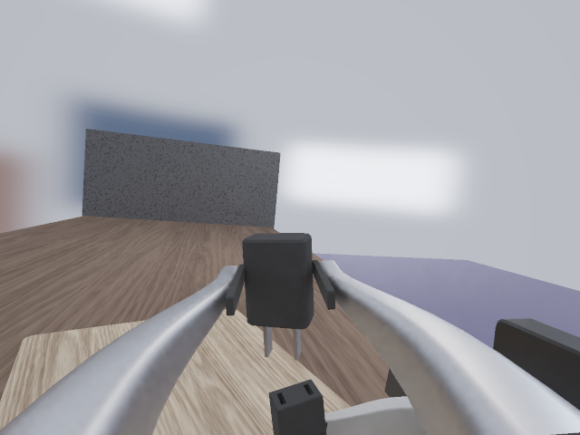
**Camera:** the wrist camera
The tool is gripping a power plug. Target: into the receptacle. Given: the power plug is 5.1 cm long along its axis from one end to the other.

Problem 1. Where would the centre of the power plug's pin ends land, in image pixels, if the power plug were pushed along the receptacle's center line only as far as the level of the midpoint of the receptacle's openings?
[287, 399]
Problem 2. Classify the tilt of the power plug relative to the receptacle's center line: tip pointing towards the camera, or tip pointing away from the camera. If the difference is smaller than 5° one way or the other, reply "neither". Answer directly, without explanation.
neither
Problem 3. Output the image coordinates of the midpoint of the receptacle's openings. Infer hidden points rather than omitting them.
[295, 393]
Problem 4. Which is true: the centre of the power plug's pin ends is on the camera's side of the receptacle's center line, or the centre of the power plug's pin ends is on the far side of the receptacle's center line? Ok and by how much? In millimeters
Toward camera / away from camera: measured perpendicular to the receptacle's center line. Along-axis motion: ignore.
Camera's side, 3 mm
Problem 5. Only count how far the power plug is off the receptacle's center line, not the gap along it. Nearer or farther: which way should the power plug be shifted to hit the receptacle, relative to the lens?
Farther
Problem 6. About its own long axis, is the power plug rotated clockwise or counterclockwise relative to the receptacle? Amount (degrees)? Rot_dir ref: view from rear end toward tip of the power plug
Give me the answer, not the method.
Clockwise, 34°
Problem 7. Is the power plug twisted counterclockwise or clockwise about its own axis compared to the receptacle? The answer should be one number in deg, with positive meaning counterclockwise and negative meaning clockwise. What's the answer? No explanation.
-34
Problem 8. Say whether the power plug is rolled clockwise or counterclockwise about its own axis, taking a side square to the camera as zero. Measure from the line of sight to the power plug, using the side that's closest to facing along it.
Clockwise
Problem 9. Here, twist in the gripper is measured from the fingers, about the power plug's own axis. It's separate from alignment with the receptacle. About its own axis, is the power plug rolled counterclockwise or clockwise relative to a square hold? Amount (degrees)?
Clockwise, 17°
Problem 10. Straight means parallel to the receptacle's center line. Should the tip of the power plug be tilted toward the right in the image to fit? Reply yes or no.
yes
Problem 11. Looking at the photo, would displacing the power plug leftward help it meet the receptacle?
No
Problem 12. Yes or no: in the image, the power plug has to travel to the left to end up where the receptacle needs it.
No
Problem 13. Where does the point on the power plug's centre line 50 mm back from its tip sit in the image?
[277, 238]
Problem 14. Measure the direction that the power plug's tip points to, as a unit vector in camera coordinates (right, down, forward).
[0.04, 0.99, 0.11]
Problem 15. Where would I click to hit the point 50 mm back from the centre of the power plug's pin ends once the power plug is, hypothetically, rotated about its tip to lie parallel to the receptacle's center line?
[270, 239]
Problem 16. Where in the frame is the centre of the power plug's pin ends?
[283, 355]
